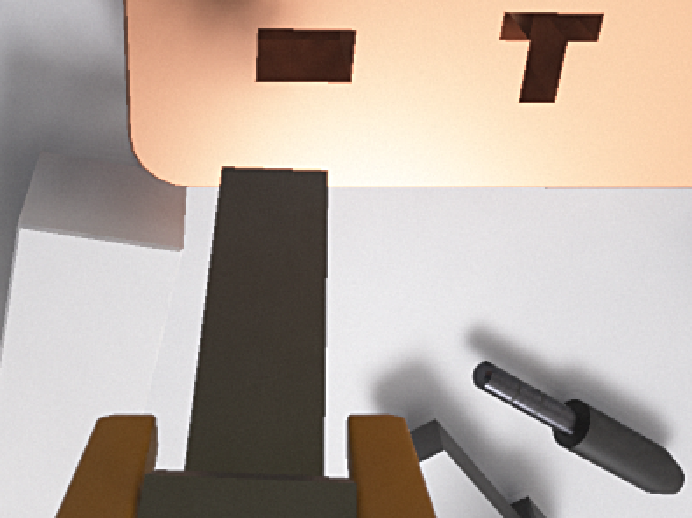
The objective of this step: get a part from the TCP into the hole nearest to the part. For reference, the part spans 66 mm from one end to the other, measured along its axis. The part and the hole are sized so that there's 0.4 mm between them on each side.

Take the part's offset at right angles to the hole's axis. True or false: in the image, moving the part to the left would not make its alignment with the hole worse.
False
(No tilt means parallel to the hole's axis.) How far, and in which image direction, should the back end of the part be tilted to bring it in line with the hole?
8° to the right
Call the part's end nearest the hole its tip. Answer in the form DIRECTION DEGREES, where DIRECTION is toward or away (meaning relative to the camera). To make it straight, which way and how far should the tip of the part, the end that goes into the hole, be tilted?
away 15
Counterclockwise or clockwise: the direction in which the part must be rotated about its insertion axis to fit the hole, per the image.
clockwise
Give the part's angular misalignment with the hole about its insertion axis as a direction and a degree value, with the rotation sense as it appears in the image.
anticlockwise 3 deg
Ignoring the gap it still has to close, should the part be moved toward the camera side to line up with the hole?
Yes
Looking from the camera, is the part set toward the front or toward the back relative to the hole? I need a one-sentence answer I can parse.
It is set toward the back.
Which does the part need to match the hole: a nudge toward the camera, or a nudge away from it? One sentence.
It needs a nudge toward the camera.
